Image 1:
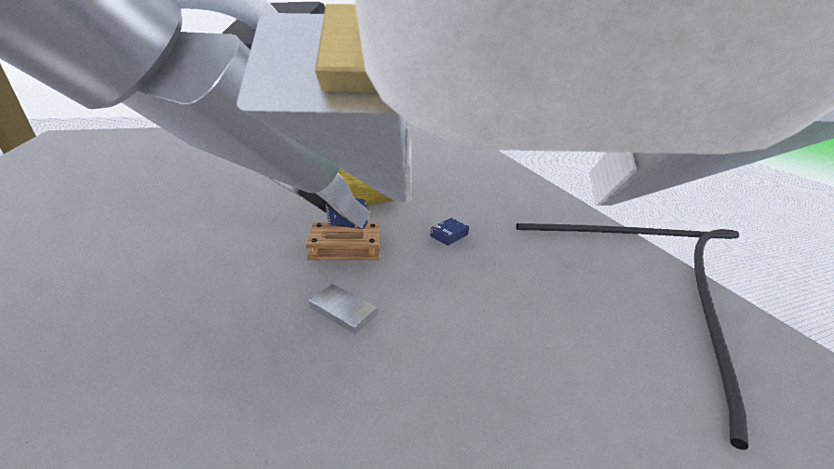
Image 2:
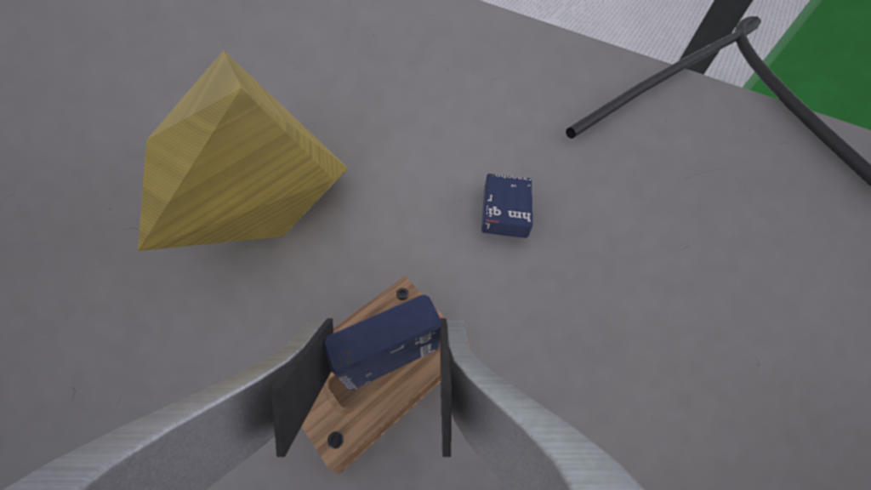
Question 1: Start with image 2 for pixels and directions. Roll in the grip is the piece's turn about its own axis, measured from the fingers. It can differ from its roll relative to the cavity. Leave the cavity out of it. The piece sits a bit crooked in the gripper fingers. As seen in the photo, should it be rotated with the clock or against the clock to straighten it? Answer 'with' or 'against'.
with
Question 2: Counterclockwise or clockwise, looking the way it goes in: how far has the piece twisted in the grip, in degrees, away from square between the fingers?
counterclockwise, 26 degrees
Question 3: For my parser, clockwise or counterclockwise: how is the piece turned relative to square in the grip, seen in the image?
counterclockwise
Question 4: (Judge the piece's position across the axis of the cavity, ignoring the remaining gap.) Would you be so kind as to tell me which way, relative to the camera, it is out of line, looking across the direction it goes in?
Toward the camera
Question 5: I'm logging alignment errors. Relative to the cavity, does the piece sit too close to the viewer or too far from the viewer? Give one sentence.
It sits too close to the viewer.
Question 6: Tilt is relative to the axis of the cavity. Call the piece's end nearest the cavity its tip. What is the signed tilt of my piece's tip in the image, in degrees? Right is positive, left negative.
2°
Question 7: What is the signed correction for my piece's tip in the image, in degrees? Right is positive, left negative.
-2°
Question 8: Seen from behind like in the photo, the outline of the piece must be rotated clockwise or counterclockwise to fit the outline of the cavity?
counterclockwise
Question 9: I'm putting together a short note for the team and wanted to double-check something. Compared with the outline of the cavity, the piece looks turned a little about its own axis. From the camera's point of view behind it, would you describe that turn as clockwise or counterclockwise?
Clockwise
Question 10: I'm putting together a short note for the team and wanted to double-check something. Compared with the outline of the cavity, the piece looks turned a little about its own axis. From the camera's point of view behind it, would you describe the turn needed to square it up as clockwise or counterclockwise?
Counterclockwise
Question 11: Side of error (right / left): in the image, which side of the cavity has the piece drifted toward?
Right
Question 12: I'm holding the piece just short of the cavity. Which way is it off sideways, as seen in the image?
Right.
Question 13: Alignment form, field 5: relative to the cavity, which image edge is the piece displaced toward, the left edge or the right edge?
Right edge
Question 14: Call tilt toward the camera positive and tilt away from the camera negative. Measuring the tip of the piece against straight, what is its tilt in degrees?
-3°
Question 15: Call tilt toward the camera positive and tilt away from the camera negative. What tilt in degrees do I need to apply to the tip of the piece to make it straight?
+3°
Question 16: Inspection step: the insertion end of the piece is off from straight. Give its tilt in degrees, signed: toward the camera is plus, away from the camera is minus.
-3°
